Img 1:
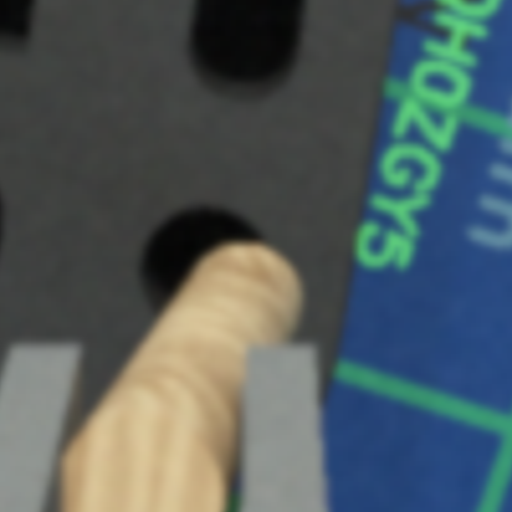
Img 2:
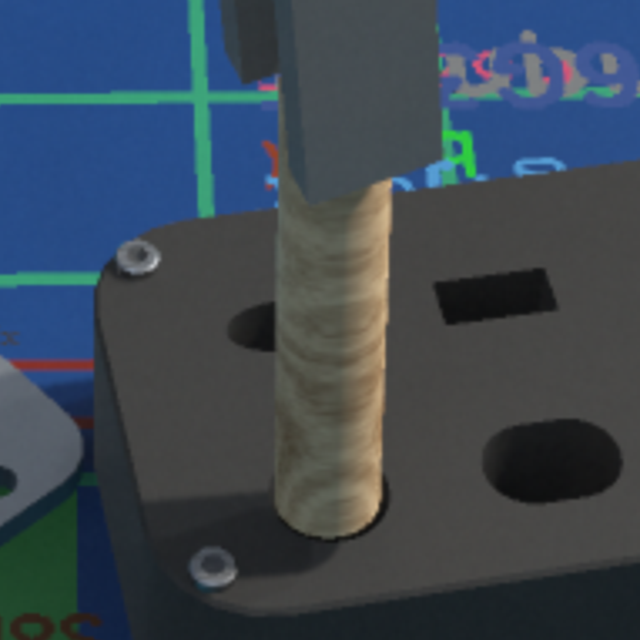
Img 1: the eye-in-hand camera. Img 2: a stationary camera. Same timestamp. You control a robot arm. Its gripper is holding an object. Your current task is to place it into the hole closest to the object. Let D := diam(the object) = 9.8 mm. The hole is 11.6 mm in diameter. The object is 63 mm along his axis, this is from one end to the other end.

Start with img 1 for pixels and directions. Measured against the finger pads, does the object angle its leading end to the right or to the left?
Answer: Right

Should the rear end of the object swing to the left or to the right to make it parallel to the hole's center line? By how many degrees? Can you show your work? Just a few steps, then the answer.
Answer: Leading end at (244,301)
50 mm back along its center line: (168,440)
If it were straight, that would be at (241,447)
The difference has a component of 73.1 px to the left
At about 15.6 px/mm, that's 73.1 / 15.6 = 4.7 mm
Its rear end leans asin(4.7 / 50) = 5° that way, so its leading end points to the right
So: Right, 5°

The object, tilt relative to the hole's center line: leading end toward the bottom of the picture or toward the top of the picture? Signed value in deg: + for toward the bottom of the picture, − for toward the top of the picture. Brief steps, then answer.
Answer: Leading end at (244,301)
50 mm back along its center line: (168,440)
If it were straight, that would be at (241,447)
The difference has a component of 6.0 px toward the top of the picture
At about 15.31 px/mm, that's 6.0 / 15.31 = 0.4 mm
Its rear end leans asin(0.4 / 50) = 0° that way
So: 0

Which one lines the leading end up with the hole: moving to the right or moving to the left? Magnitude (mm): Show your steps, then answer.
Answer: Leading end at (244,301), hole at (205,271)
Gap along the axis ≈ 4.1 mm
Pushed straight in, it lands at (244,292)
Its miss has a component of 38.8 px to the right
Scale that way ≈ 11.51 px/mm
Offset = 38.8 / 11.51 = 3.4 mm
So: Left, 3.4 mm

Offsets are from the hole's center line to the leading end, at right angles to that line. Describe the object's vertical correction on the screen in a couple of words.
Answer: Move it up

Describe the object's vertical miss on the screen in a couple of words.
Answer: Too far down
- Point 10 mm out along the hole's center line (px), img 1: (203,292)
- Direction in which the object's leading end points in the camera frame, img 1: [0.09, -0.09, 0.99]
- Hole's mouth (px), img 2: (329,493)
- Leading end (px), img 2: (326,497)
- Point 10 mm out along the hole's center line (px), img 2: (334,426)
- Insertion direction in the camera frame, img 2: [-0.02, 0.74, 0.68]
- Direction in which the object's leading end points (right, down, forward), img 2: [0.01, 0.79, 0.61]
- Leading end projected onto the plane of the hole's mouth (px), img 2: (324,525)
